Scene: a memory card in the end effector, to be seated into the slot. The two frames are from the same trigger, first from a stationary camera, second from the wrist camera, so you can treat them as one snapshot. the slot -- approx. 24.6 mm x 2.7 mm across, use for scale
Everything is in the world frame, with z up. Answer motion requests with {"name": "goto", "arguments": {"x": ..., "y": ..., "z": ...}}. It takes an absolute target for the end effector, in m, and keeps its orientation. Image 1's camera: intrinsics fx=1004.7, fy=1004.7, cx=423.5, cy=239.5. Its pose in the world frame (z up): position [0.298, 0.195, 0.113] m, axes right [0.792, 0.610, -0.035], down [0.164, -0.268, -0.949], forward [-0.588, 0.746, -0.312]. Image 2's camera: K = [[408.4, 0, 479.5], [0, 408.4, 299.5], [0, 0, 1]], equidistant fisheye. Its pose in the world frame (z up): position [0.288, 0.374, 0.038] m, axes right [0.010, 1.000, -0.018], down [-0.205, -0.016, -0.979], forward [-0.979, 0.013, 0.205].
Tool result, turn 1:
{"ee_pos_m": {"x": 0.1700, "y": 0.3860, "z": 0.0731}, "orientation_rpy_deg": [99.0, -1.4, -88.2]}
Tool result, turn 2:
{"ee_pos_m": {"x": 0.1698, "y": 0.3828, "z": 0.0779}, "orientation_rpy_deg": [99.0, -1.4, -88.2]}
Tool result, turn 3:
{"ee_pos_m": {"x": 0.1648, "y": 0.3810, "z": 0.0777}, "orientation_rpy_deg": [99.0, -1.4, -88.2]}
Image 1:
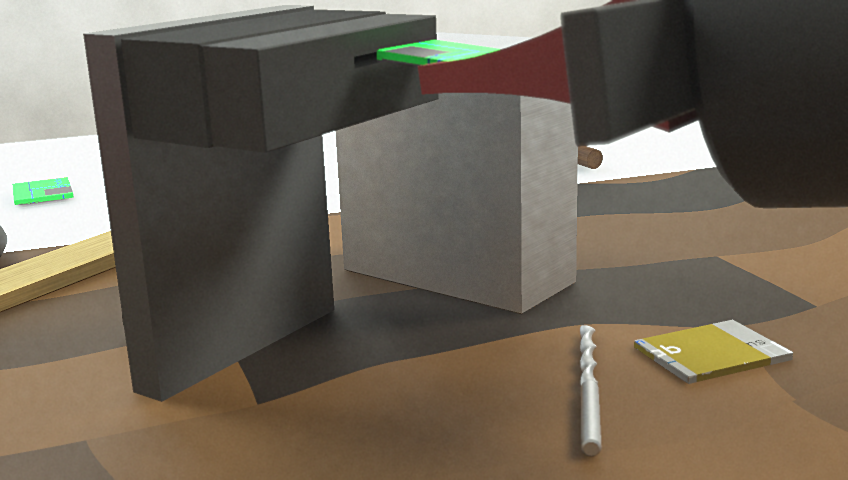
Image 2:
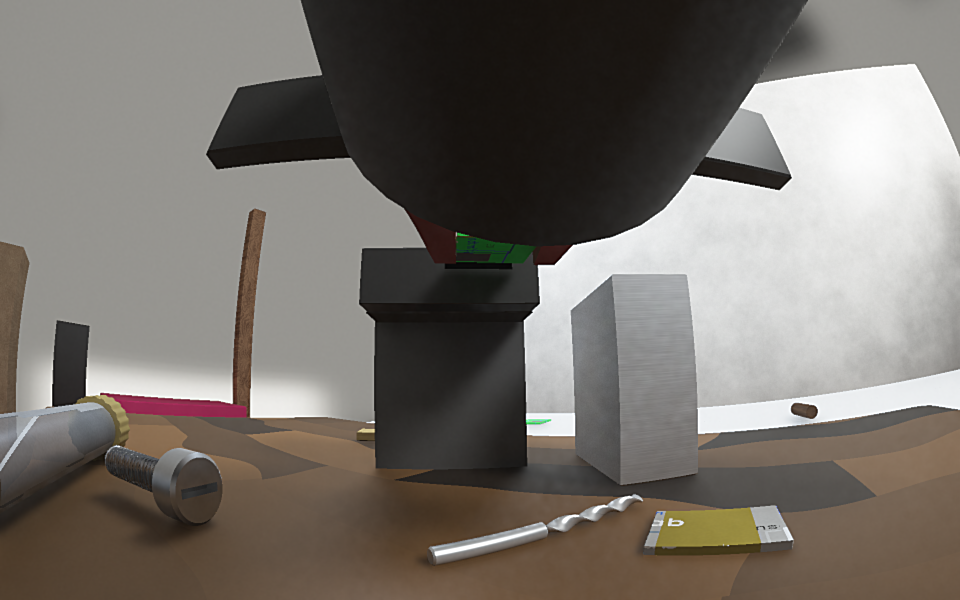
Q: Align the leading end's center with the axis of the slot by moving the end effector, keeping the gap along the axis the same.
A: {"name": "goto", "arguments": {"x": 0.1650, "y": 0.3773, "z": 0.0766}}
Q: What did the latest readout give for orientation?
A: [99.0, -1.4, -88.2]
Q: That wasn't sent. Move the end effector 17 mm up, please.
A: {"name": "goto", "arguments": {"x": 0.1648, "y": 0.3810, "z": 0.0947}}
